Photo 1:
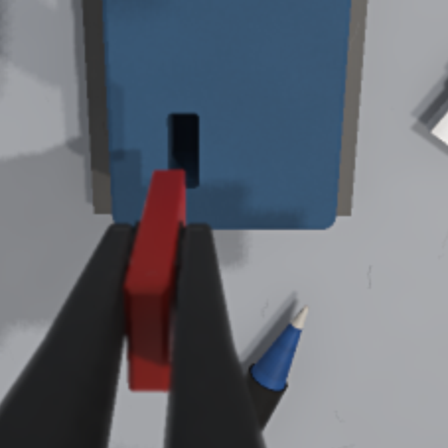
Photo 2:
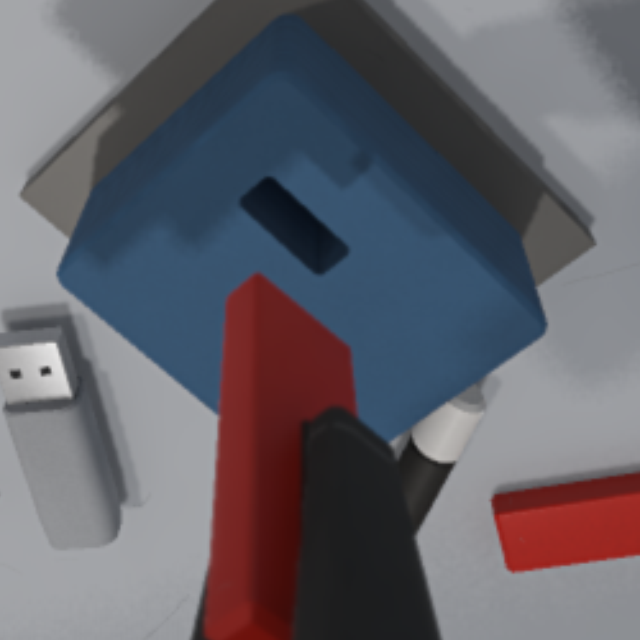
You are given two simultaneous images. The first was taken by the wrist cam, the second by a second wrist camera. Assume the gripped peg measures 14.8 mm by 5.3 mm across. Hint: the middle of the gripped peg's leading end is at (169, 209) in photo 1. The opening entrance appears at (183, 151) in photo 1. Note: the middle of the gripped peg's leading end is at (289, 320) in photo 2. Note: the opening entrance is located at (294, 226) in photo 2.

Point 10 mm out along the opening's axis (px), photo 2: (292, 267)
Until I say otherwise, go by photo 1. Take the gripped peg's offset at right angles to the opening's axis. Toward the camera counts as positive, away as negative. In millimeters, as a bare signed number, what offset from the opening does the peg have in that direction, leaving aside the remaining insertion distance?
-1.6
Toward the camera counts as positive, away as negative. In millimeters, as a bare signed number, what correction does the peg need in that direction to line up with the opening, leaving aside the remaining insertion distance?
1.6
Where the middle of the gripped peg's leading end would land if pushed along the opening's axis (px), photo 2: (295, 212)
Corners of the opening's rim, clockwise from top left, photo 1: (167, 112), (199, 112), (199, 188), (168, 188)
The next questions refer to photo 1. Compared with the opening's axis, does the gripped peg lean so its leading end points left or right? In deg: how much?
Right, 1.2 deg
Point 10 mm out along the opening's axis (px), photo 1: (181, 170)
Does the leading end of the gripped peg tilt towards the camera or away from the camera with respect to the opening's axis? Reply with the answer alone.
Away
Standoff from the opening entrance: 24.3 mm
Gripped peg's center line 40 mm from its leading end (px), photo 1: (149, 327)
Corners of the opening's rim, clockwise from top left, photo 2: (235, 202), (269, 173), (353, 251), (319, 278)
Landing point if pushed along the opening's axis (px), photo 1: (175, 158)
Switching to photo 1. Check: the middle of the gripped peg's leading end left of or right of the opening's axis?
Left
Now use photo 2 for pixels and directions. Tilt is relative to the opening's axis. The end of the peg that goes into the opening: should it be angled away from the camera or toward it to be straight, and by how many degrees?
Away from the camera, 1.5°
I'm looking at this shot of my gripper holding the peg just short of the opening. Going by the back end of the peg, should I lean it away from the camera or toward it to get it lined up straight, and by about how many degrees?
Toward the camera, 1.5°
